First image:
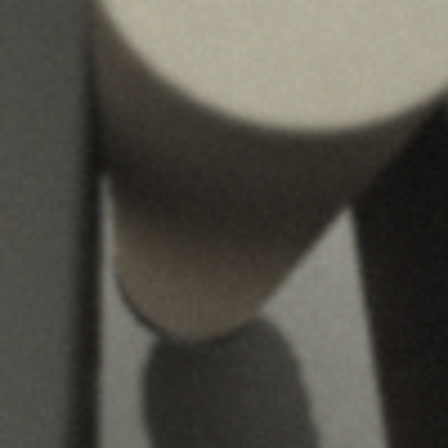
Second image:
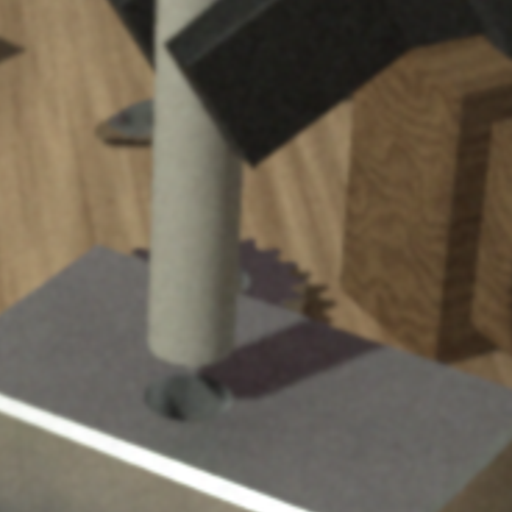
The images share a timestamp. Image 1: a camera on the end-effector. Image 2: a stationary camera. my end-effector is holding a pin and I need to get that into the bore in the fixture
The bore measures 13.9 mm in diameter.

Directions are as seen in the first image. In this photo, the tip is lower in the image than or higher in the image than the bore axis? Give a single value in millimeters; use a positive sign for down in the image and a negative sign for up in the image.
0
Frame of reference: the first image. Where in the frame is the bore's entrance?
(194, 259)
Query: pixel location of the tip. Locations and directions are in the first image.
(198, 246)
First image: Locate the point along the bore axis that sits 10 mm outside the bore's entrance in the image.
(198, 244)
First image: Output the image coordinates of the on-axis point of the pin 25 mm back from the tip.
(214, 195)
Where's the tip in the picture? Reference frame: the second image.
(191, 342)
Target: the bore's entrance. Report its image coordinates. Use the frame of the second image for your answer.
(188, 397)
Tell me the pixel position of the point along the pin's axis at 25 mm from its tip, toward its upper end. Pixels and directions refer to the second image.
(197, 198)
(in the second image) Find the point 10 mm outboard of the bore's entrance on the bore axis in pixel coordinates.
(190, 342)
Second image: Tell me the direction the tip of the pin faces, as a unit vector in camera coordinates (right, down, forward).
[0.00, 0.78, 0.63]
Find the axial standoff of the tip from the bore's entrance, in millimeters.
10
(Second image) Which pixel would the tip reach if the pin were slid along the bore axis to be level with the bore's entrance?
(189, 397)
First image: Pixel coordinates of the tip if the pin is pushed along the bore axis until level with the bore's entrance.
(194, 262)
